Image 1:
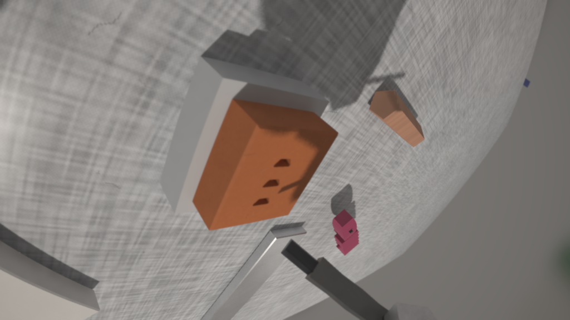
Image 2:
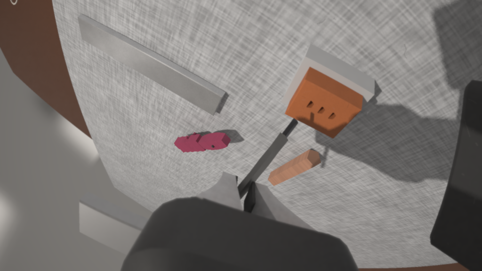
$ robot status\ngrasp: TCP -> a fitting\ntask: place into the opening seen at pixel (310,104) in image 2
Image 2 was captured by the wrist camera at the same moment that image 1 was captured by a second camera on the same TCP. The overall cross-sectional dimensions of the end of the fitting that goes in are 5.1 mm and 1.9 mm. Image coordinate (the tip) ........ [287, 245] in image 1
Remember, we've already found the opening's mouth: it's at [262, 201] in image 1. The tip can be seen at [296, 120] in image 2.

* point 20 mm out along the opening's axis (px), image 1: [308, 259]
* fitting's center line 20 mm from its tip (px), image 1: [342, 290]
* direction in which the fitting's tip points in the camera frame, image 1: [-0.74, -0.67, 0.00]
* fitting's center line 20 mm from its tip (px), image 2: [270, 153]
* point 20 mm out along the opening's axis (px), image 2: [300, 134]
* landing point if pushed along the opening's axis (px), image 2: [302, 103]
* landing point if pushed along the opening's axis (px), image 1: [260, 211]
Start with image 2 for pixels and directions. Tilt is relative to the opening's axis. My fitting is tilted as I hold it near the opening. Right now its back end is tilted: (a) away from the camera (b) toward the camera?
a
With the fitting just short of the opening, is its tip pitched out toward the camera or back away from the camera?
Out toward the camera
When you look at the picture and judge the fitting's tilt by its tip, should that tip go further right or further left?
The tip should go further left.
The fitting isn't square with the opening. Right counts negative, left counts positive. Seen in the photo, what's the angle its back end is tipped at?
17°
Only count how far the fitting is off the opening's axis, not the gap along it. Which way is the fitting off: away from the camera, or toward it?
away
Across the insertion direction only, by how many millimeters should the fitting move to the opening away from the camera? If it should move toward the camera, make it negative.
-0.8 mm
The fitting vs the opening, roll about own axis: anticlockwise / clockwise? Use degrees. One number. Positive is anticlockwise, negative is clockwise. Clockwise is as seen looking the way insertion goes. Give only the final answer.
25
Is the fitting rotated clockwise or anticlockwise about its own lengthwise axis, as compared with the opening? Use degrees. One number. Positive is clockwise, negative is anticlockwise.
-25
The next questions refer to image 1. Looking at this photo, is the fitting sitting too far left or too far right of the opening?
It's sitting too far left.
